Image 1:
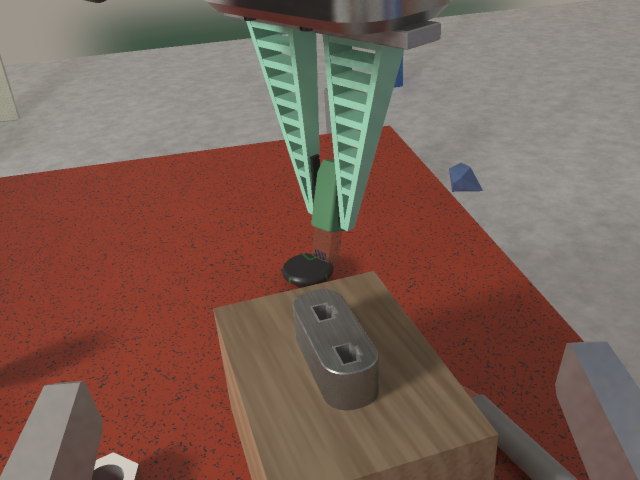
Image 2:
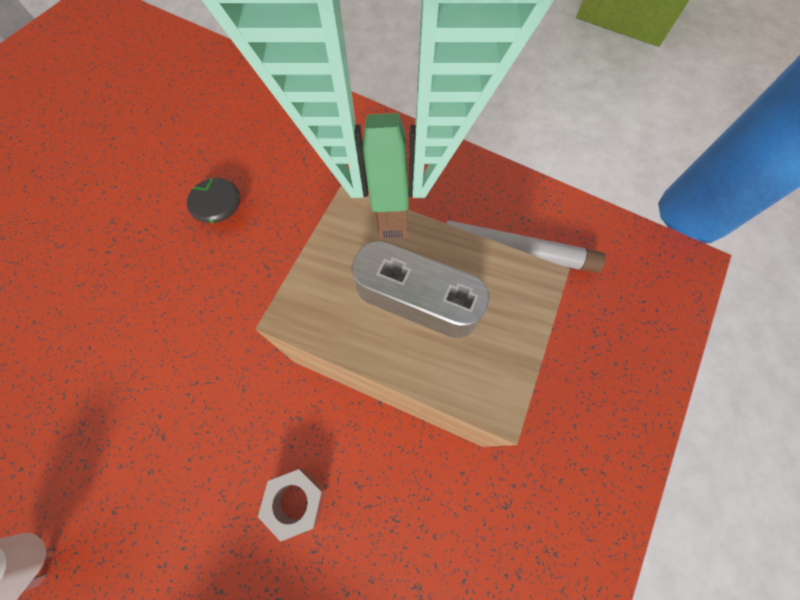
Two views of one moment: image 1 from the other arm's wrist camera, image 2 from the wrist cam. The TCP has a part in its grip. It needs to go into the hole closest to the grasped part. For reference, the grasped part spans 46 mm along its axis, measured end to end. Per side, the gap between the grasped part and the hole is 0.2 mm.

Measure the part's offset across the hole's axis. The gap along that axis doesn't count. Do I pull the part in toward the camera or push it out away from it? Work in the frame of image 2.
Pull it in toward the camera, 3.4 mm.
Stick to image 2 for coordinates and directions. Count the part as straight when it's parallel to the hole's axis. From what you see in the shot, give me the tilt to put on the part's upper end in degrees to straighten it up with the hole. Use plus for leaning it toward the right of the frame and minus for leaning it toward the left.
3°
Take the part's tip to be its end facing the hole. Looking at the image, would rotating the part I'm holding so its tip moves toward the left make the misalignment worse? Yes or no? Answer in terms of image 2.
No
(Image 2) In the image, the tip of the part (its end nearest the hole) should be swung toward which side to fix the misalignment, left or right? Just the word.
left
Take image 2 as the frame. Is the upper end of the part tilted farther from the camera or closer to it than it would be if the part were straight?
farther
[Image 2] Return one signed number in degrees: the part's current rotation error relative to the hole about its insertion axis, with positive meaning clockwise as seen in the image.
-23
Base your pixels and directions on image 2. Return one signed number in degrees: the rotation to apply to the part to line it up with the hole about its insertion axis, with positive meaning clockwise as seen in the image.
23
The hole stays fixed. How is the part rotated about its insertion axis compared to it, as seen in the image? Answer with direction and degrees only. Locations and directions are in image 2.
counterclockwise 23 degrees
